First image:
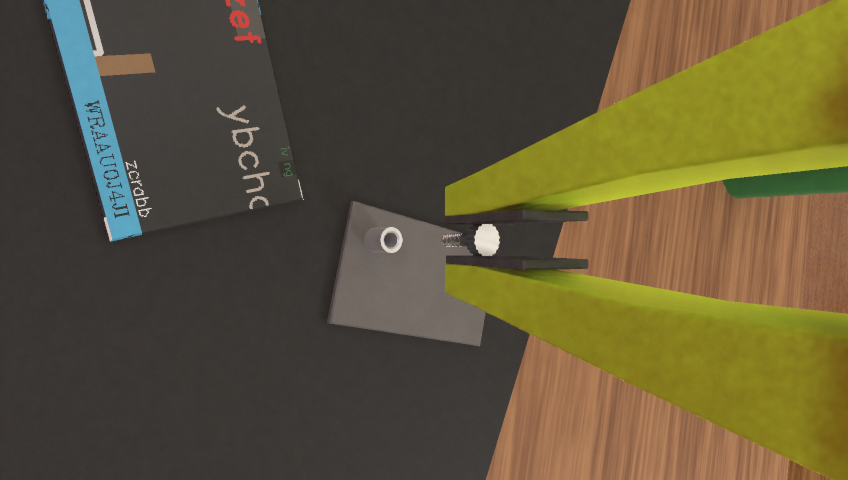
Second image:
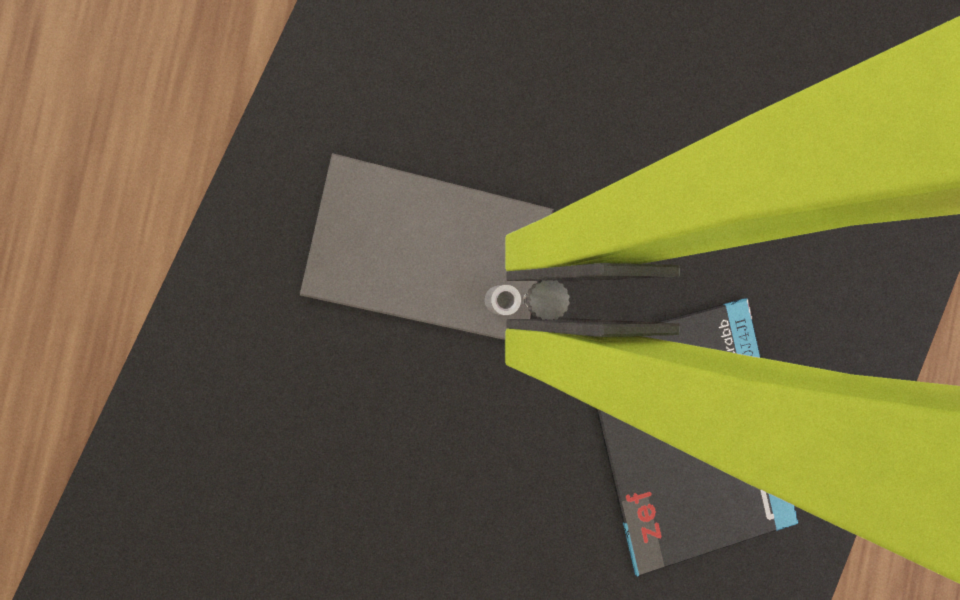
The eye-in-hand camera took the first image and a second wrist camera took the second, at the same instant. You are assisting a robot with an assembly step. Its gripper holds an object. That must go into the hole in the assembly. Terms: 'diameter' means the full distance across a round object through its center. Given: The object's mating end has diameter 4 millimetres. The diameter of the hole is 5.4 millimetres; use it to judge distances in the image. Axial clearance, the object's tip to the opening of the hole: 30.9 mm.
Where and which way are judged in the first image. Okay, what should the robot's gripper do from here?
It's lined up and straight, so guide it straight in.
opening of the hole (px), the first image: [391, 240]
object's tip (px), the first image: [446, 239]
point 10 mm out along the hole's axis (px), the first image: [407, 239]
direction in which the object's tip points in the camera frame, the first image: [-0.58, 0.00, 0.81]
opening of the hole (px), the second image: [506, 299]
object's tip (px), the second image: [530, 300]
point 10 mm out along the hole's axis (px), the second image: [513, 300]
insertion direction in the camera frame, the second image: [-0.17, 0.00, 0.99]
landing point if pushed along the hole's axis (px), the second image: [505, 299]
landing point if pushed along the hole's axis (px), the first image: [392, 240]
